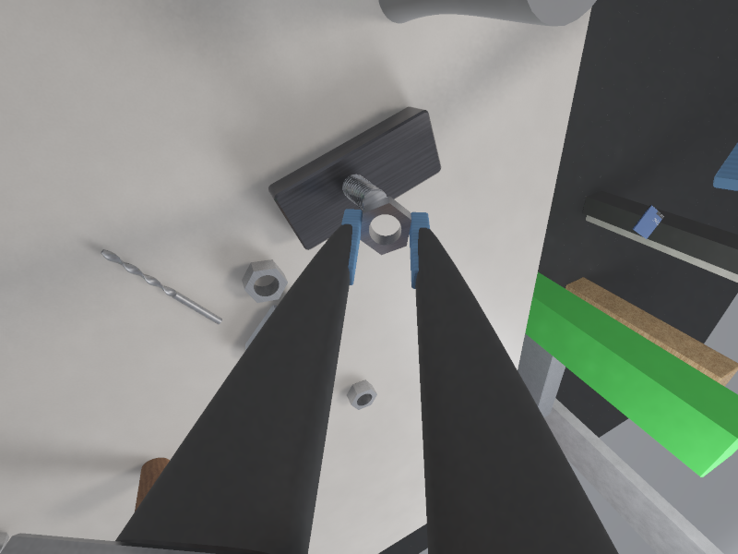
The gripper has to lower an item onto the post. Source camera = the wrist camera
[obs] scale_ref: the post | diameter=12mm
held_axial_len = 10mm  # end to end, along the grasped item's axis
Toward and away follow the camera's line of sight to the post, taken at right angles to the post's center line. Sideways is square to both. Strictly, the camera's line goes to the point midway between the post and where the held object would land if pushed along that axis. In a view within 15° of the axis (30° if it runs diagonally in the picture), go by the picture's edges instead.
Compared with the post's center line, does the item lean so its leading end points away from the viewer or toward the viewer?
away
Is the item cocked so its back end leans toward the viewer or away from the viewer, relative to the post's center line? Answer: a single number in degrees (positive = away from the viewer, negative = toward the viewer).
-24
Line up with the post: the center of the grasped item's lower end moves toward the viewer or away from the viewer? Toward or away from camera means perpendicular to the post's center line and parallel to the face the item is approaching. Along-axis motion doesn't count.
toward
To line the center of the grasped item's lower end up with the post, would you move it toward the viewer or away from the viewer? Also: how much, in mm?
6.5 mm toward
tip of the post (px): (375,203)
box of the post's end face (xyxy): [363, 189, 387, 216]
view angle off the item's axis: 19°
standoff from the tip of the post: 4.9 mm
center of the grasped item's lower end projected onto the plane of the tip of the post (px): (380,217)
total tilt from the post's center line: 28°
